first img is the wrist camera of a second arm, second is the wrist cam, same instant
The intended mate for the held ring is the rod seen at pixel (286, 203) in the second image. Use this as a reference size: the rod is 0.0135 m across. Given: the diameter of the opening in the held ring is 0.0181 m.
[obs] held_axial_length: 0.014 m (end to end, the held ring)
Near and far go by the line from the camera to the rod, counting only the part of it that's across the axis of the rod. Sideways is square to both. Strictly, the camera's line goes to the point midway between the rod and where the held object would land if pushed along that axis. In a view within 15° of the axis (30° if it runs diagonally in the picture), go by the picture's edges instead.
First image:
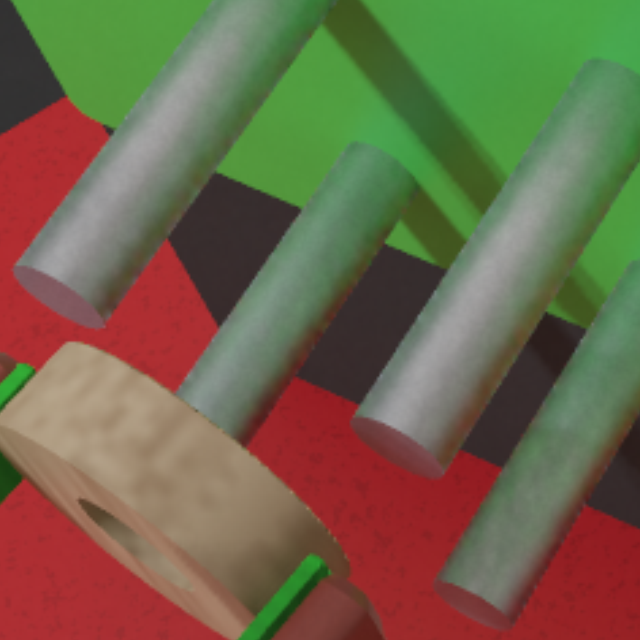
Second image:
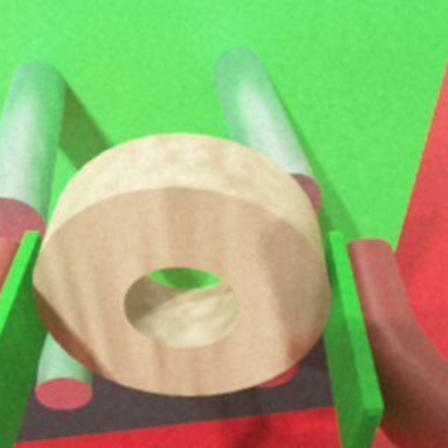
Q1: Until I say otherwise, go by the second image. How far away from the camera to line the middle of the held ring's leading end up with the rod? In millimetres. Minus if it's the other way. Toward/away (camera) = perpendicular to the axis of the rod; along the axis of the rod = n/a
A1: 4.9

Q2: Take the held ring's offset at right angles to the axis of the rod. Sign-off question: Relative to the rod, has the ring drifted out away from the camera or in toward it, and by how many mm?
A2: In toward the camera, 4.9 mm

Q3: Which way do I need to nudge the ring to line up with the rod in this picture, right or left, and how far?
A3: Right, 19.7 mm

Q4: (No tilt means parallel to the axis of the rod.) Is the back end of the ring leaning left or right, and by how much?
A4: Left, 8°

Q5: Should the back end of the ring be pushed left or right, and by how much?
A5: Right, 8°
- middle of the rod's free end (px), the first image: x=396, y=448
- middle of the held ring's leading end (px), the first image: x=209, y=463
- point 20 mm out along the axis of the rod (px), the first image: x=313, y=578
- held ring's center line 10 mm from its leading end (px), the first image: x=156, y=522
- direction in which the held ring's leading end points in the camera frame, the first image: [0.56, -0.75, 0.35]
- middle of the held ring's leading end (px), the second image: x=186, y=252
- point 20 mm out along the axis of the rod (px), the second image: x=313, y=273
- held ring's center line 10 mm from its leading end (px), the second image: x=183, y=293
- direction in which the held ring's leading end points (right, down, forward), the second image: [0.02, -0.70, 0.72]
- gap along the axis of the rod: 12.2 mm
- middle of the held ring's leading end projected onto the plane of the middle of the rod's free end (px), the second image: x=180, y=210
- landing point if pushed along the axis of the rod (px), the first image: x=261, y=386
